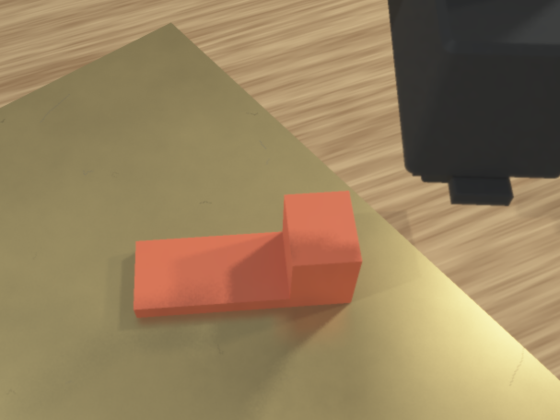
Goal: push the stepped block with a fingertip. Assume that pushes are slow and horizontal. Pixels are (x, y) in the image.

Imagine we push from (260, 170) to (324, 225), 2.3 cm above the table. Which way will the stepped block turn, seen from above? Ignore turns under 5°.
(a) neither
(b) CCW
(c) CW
c
